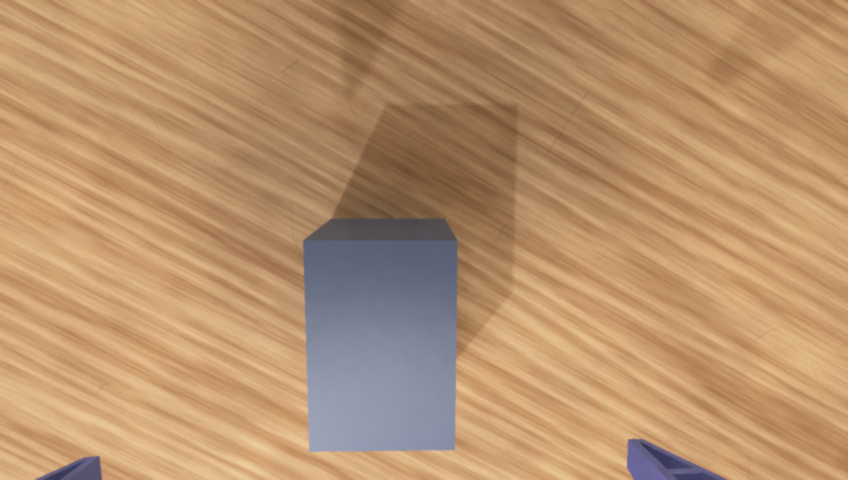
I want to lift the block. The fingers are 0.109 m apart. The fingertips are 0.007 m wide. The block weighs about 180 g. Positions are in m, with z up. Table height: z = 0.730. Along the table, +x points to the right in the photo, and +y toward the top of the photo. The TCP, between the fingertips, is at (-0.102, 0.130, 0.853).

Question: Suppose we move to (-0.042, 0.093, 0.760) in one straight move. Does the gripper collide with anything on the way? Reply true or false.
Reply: true
